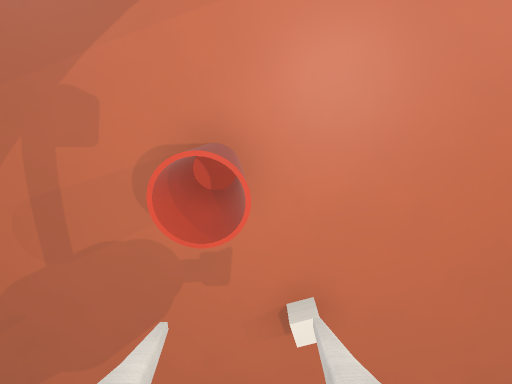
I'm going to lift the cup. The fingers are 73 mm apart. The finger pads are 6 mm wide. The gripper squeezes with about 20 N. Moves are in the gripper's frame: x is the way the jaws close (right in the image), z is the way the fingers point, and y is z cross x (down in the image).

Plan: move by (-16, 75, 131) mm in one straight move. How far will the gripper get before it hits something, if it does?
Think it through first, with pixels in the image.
Path of the gripper's tip: (240, 323) to (232, 289)
Height above the table: 148 mm to 18 mm
Nothing is in the way.
Answer: All the way
